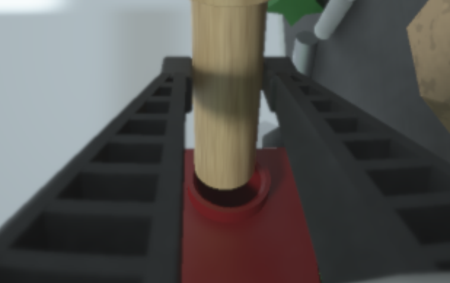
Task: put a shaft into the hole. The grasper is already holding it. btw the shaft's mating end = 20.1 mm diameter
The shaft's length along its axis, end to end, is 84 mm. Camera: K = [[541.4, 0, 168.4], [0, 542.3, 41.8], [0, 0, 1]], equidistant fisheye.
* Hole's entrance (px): (229, 178)
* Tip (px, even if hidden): (224, 169)
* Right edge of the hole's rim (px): (261, 180)
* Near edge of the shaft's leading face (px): (223, 188)
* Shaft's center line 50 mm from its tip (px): (228, 50)
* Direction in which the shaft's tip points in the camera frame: [0.05, 0.81, 0.59]
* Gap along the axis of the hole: 3 mm
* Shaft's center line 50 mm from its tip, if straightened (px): (232, 55)
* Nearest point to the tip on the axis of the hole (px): (229, 171)
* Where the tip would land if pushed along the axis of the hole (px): (224, 175)

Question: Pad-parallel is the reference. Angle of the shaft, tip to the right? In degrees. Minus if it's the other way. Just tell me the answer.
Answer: 1.3

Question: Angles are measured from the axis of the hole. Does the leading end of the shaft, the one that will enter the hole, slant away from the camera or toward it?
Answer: toward

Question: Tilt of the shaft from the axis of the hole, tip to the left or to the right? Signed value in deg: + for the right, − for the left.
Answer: 1.5

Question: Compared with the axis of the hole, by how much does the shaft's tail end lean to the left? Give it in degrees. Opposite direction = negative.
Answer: 1.5
